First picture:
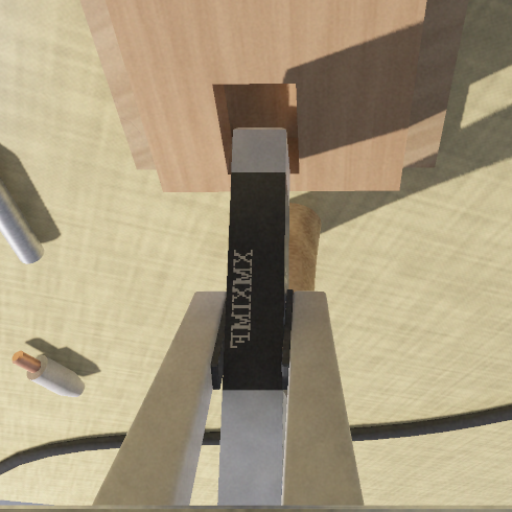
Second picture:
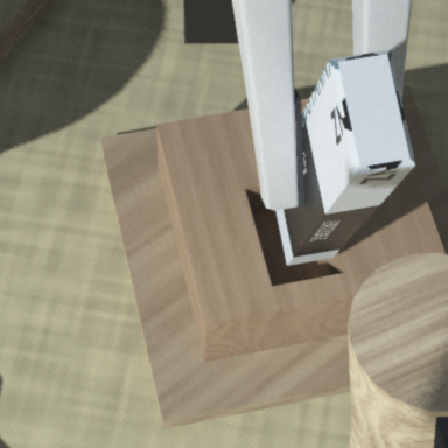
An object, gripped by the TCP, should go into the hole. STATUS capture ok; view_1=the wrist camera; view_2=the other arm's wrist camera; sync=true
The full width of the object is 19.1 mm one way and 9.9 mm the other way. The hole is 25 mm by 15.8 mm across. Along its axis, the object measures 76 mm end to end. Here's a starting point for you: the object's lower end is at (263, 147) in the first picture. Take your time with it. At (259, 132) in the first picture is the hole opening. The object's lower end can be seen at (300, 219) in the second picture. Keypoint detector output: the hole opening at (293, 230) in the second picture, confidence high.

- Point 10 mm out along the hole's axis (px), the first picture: (256, 168)
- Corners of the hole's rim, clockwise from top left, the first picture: (212, 84), (295, 83), (299, 173), (227, 174)
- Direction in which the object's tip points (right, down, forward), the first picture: [0.00, -0.95, 0.31]
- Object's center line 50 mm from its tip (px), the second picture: (343, 155)
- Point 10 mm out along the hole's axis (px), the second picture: (297, 205)
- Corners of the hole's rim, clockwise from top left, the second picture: (244, 188), (314, 176), (344, 272), (271, 286)
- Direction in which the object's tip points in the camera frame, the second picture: [-0.09, 0.15, 0.98]
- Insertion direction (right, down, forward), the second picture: [-0.03, 0.46, 0.89]
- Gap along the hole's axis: 0.4 cm
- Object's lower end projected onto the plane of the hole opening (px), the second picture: (298, 229)
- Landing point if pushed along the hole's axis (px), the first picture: (264, 132)
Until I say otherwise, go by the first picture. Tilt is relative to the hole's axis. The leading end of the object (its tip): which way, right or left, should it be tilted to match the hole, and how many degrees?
Right, 2°
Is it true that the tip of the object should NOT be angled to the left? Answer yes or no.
yes
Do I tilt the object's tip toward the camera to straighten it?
No.
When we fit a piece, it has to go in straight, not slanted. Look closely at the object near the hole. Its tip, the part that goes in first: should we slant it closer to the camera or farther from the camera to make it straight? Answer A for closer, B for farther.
B
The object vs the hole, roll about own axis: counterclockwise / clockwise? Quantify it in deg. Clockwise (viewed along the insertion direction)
Clockwise, 1 degree
